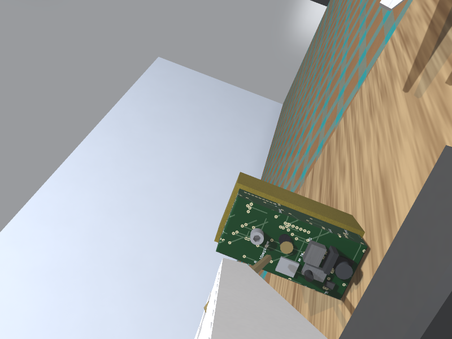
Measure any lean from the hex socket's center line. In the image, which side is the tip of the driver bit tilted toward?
Right
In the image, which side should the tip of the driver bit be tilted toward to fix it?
Left
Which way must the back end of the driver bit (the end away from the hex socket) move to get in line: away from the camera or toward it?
Away from the camera
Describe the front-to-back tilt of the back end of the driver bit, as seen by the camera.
Leaning toward the camera
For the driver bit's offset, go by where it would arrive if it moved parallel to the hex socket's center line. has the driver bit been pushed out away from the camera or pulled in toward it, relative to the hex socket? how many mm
pushed out away from the camera, 7.2 mm
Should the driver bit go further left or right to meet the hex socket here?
left
